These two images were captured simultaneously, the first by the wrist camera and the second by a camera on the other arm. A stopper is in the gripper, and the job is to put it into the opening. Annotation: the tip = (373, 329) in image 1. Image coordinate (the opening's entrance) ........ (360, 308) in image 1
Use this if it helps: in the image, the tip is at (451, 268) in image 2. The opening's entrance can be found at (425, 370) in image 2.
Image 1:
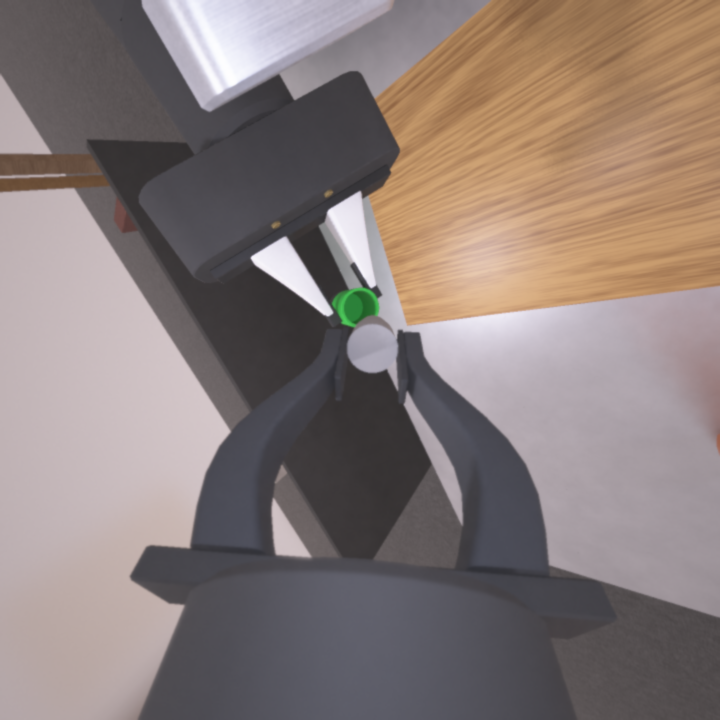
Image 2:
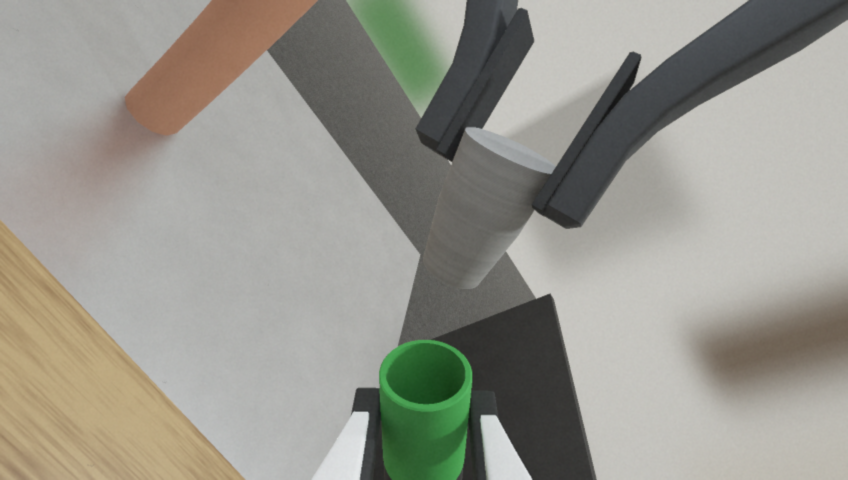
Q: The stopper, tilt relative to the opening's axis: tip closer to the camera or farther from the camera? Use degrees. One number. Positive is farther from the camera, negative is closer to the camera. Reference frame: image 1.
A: +16
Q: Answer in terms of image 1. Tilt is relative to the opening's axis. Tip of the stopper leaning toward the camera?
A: No
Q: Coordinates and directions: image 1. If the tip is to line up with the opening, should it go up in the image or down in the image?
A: up
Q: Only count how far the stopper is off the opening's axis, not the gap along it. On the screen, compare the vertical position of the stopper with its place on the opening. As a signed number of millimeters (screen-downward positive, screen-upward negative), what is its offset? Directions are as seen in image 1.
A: +11.2 mm
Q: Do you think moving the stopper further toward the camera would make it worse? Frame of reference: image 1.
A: No
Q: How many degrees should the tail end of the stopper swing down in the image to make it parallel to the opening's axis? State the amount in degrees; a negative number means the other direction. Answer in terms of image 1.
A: -12
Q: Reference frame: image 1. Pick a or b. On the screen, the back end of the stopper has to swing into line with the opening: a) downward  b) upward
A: b
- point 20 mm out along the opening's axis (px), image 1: (370, 308)
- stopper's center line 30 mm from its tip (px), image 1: (372, 347)
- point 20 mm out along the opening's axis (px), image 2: (426, 309)
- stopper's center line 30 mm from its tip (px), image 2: (505, 161)
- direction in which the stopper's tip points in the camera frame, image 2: [-0.36, 0.81, 0.45]
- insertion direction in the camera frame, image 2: [-0.01, 0.88, 0.47]
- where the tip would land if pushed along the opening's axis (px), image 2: (447, 345)
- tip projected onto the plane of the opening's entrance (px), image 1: (360, 326)
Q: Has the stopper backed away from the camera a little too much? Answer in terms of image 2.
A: Yes
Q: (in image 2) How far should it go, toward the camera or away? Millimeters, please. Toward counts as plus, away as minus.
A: +9.9 mm
